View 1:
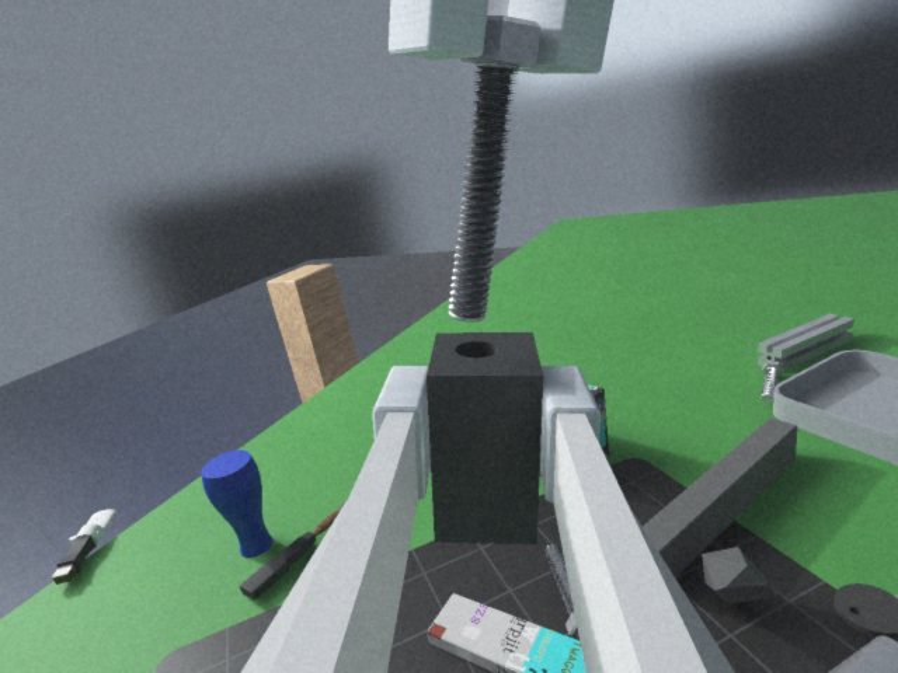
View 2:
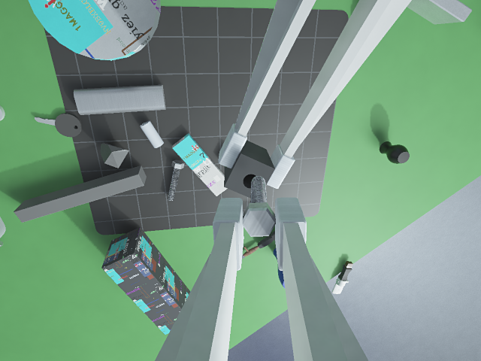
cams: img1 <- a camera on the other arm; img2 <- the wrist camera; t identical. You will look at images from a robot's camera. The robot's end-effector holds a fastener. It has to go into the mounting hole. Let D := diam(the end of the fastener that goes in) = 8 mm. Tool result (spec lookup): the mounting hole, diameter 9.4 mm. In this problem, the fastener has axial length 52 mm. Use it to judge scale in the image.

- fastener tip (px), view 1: (467, 315)
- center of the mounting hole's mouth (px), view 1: (476, 349)
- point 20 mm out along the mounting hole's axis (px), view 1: (475, 259)
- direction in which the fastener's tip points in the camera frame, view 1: [-0.09, 0.91, 0.40]
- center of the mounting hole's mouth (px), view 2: (250, 181)
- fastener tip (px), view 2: (258, 182)
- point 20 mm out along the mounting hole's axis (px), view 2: (253, 195)
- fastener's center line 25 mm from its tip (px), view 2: (258, 198)
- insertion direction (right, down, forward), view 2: [-0.03, -0.38, 0.92]
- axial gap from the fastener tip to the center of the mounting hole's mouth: 9 mm
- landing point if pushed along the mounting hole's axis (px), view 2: (256, 176)
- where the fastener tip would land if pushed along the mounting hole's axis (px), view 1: (467, 357)

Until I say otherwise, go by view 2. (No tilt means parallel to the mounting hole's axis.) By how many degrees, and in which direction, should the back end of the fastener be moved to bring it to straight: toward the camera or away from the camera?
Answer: 6°, away from the camera

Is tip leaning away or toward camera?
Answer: away

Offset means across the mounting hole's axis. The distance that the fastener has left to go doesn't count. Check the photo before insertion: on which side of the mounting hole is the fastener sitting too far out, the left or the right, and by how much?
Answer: The right, 4 mm

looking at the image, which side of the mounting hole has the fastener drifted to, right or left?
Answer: right

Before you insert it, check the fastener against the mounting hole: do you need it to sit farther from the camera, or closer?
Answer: Farther
